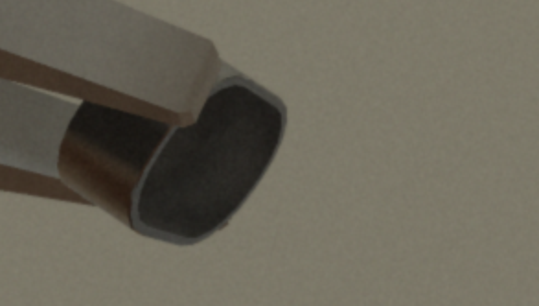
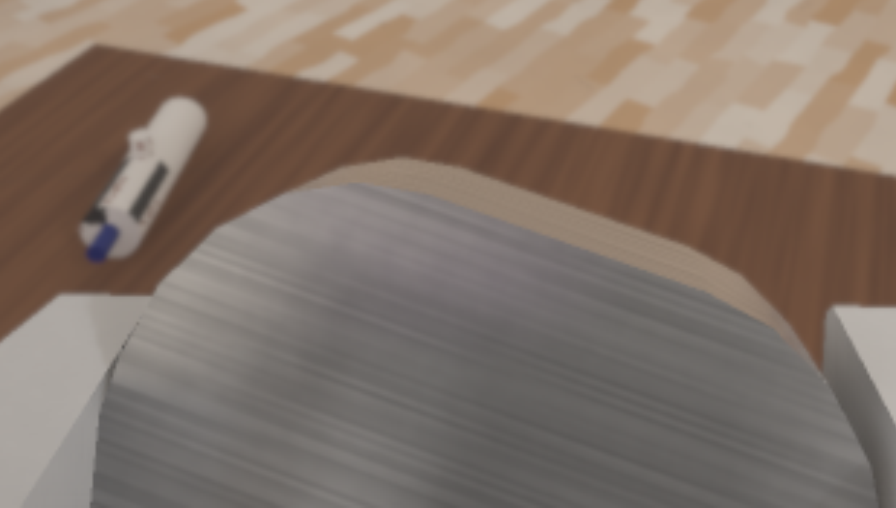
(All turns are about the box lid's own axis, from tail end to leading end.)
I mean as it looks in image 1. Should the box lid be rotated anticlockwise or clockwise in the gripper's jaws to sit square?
clockwise

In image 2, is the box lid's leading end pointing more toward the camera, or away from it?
away

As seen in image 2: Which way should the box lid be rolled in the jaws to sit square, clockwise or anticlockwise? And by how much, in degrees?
16.7 degrees anticlockwise

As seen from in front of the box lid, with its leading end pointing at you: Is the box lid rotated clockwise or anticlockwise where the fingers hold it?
anticlockwise

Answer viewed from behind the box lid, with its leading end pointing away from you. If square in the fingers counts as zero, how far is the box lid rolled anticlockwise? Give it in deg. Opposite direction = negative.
-16.7
